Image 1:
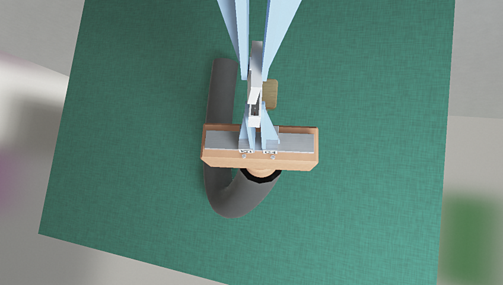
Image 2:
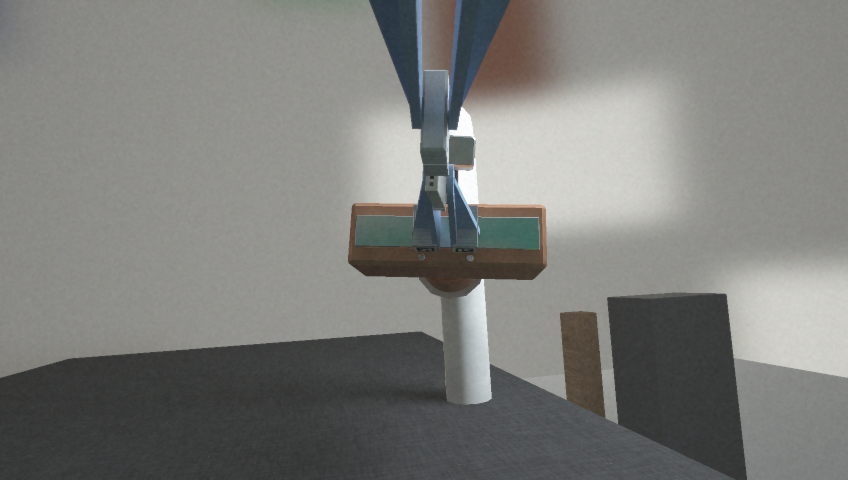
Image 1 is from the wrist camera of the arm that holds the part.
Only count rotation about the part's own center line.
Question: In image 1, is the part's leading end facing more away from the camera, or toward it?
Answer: away
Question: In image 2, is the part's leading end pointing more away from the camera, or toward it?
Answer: toward
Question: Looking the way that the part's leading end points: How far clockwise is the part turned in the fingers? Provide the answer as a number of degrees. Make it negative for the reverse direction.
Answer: -2
